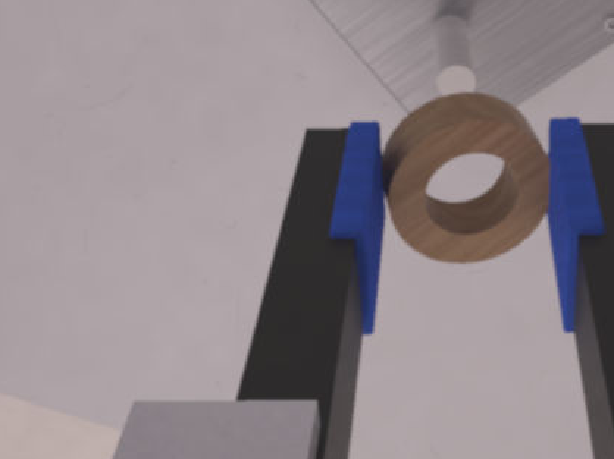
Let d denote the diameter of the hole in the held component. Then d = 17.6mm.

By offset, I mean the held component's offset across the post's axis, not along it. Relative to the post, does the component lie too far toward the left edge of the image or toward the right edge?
It lies too far toward the left edge.

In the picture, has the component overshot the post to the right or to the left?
It has overshot to the left.

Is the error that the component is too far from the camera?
No

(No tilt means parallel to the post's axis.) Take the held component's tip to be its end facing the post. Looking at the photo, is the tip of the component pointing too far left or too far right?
It's pointing too far left.

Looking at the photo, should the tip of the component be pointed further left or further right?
It should be pointed further right.

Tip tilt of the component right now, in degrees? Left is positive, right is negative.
+8°
